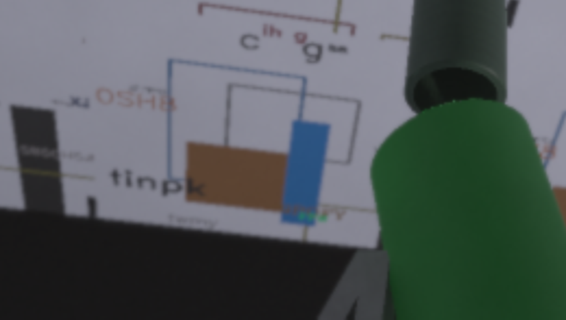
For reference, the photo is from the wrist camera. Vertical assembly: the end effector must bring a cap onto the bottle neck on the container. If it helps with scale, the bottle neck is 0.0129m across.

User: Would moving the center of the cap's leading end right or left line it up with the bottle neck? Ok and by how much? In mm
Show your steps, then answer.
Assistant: Leading end at (451, 154), bottle neck at (455, 95)
Gap along the axis ≈ 9.8 mm
Pushed straight on, it lands at (455, 84)
Its miss has a component of 0.8 px left
Scale that way ≈ 8.1 px/mm
Offset = 0.8 / 8.1 = 0.1 mm
Final answer: Right, 0.1 mm
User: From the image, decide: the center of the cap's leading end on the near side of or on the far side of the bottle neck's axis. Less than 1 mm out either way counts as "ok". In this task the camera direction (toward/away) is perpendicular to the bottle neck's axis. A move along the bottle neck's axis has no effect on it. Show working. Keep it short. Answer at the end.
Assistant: Leading end at (451, 154), bottle neck at (455, 95)
Gap along the axis ≈ 9.8 mm
Pushed straight on, it lands at (455, 84)
Its miss has a component of 11.9 px to the near side
Scale that way ≈ 5.3 px/mm
Offset = 11.9 / 5.3 = 2.2 mm
Final answer: Near side
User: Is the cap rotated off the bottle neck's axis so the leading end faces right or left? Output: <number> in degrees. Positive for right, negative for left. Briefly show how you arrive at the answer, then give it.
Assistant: Leading end at (451, 154)
10 mm back along its center line: (473, 234)
If it were straight, that would be at (447, 238)
The difference has a component of 26.0 px right
At about 9.54 px/mm, that's 26.0 / 9.54 = 2.7 mm
Its rear end leans asin(2.7 / 10) = 16° that way, so its leading end points left
Final answer: -16
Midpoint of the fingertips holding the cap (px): (500, 271)
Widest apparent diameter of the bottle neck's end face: 103 px
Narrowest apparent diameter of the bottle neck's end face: 67 px
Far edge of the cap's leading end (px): (449, 203)
